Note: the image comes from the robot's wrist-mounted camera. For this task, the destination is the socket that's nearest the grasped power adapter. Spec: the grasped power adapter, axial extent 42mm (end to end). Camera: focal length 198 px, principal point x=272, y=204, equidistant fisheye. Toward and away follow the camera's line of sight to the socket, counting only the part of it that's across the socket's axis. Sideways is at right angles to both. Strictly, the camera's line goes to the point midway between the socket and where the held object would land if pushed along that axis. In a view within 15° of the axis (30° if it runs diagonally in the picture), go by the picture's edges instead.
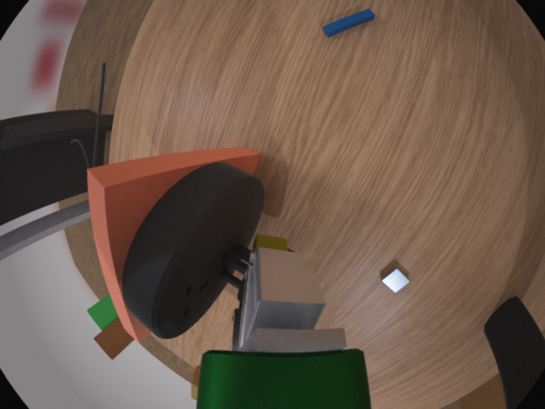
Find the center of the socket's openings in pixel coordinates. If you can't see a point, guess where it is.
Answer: x=236, y=252

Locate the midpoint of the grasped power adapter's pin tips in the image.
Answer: x=230, y=255

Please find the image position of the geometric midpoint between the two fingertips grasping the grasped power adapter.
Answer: x=259, y=267

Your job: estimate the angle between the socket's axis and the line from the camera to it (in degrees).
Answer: 78 degrees

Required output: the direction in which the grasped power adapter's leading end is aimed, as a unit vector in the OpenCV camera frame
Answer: [-0.86, -0.46, 0.22]

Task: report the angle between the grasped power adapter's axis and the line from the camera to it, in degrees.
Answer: 75 degrees

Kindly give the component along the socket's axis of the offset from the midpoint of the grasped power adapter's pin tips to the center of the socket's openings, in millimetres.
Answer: 1 mm

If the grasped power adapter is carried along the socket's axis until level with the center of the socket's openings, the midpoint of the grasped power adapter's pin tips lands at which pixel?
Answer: x=229, y=255

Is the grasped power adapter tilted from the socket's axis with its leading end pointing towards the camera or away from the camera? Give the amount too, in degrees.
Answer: Away, 2 degrees

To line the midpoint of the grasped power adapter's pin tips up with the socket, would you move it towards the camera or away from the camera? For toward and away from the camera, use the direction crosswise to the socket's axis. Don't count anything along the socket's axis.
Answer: Away

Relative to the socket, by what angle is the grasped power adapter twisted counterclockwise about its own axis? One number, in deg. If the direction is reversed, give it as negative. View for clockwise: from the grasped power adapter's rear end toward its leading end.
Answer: 15
